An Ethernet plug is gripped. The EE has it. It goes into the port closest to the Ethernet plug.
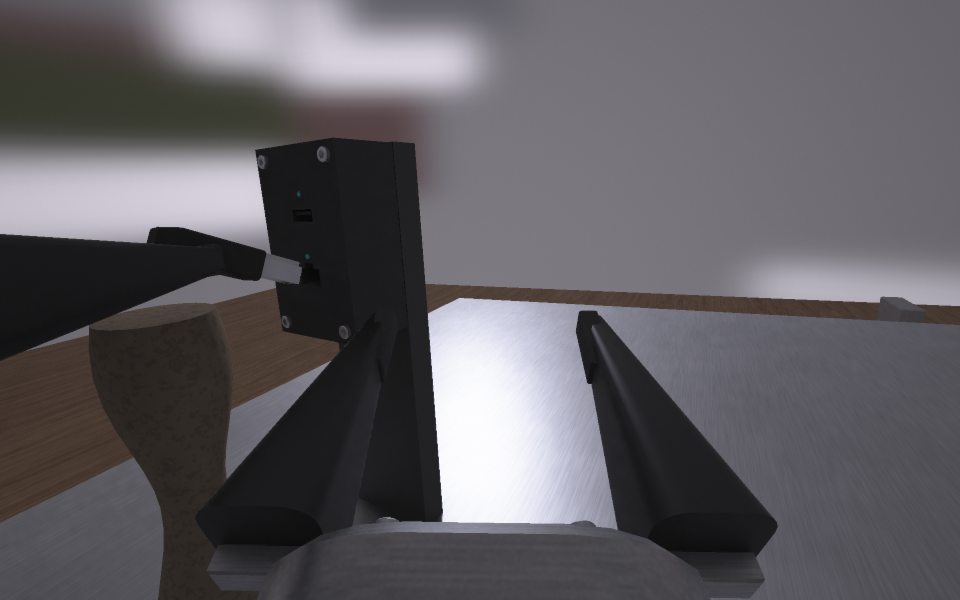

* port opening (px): [310, 276]
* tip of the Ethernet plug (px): [294, 275]
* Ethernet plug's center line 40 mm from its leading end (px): [180, 247]
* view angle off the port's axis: 55°
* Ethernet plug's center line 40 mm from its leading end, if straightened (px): [187, 296]
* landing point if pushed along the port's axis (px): [314, 271]
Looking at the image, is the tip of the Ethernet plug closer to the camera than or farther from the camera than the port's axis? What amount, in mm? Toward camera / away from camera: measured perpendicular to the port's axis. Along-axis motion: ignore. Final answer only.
closer, 3.4 mm
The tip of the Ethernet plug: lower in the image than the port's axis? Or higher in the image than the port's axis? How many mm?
higher, 1.7 mm
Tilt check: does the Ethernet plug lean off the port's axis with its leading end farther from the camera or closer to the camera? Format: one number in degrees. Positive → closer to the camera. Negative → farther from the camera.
7
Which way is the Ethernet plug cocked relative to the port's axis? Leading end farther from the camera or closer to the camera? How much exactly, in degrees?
closer, 7°
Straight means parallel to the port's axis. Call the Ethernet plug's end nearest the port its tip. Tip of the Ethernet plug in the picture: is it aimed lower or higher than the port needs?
lower
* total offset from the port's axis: 3.8 mm
